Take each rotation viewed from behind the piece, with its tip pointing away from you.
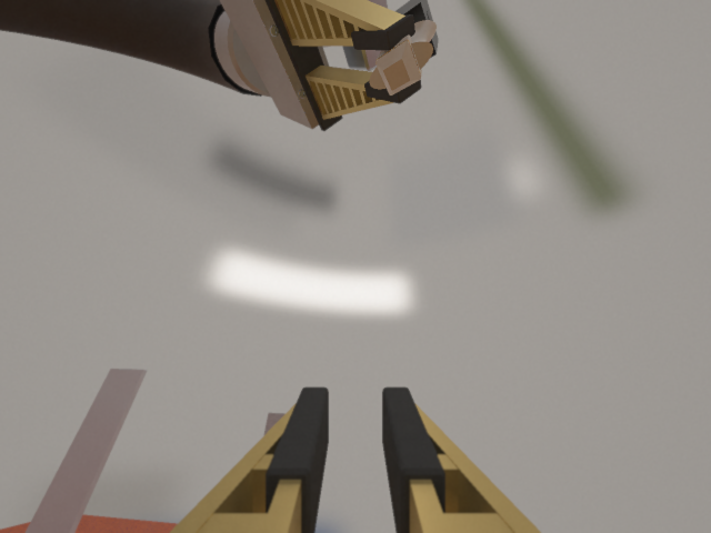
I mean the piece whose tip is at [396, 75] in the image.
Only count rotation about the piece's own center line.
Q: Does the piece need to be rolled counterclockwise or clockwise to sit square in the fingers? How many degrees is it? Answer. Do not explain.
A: 14 degrees counterclockwise
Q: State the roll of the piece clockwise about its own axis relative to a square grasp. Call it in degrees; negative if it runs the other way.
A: 14
